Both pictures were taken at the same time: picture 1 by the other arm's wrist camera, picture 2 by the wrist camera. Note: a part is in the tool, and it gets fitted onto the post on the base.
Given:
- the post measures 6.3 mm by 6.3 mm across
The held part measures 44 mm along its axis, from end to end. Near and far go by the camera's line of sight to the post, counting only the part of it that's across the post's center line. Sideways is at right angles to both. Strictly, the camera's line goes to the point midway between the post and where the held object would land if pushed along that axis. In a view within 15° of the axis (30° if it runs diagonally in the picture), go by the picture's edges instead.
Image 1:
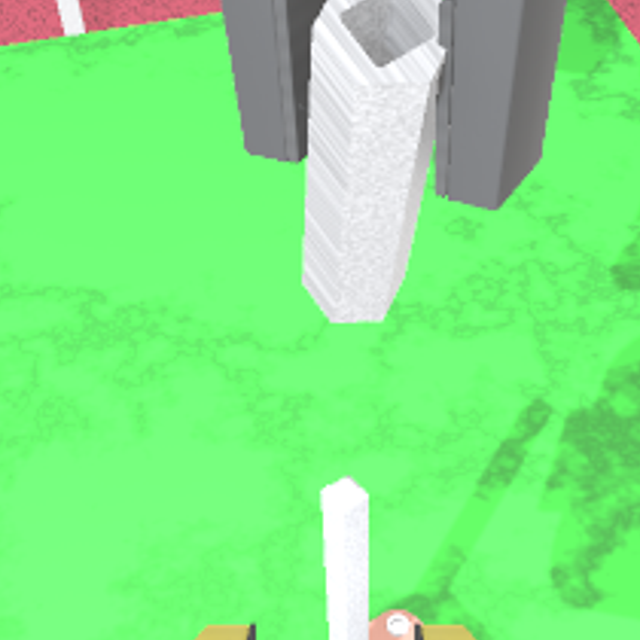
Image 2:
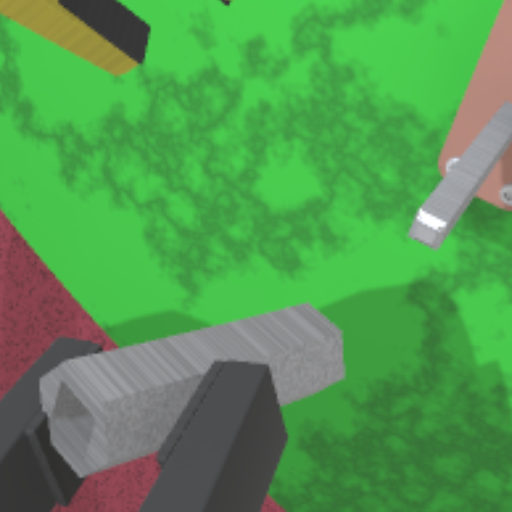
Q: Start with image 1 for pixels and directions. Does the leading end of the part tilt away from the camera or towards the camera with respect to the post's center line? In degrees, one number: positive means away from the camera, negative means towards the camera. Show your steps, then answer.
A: If it were straight, the part would be seen about 51° from end-on
It's seen about 30° from end-on
Its back end leans 51 - 30 = 21° towards the camera, so its leading end points away from the camera
Final answer: 21

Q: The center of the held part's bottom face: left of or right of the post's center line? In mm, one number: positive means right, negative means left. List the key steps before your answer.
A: Leading end at (353, 281), post at (345, 488)
Gap along the axis ≈ 46.0 mm
Pushed straight on, it lands at (355, 501)
Its miss has a component of 10.5 px right
Scale that way ≈ 5.7 px/mm
Offset = 10.5 / 5.7 = 1.8 mm
Final answer: 1.8

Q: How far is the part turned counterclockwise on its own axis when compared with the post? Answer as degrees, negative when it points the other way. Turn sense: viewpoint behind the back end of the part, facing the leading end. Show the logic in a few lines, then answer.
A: Across its leading end, its midline runs from (316, 304) to (389, 259)
Matched to the post, that would run from (317, 305) to (388, 258)
So it's rolled about 1° clockwise
Final answer: -1

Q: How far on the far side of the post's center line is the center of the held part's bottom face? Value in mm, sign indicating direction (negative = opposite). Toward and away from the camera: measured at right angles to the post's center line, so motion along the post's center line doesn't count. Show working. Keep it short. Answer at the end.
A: Image 1: leading end at (353, 281), post at (345, 488)
Image 2: leading end at (311, 348), post at (425, 233)
Let g be the gap along the axis, d the offset away from image 1's camera, and s the offset to the right in image 1
s ≈ 1.8 mm
In image 1 it looks 27.6 mm out along the axis: 0.65 g + 0.76 d - 0.01 s = 27.6
In image 2 it looks -3.5 mm across the axis (right is positive): 0.91 d - 0.4 s = -3.5
Solving: g = 46.1 mm, d = -3.1 mm
Final answer: -3.1

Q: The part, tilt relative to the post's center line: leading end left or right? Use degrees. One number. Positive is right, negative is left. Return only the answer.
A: -4
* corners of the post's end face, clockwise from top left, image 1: (324, 486), (348, 472), (365, 490), (341, 504)
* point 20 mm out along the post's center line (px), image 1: (342, 405)
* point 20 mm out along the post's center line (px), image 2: (390, 281)
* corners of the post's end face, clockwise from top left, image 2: (417, 216), (442, 228), (433, 250), (409, 238)
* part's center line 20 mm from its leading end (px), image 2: (217, 377)
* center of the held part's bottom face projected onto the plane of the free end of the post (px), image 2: (409, 223)

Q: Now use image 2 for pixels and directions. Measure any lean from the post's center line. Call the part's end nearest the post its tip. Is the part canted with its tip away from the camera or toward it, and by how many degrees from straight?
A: Tip away from the camera, 4°

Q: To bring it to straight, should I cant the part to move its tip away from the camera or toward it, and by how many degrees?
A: Tip toward the camera, 4°
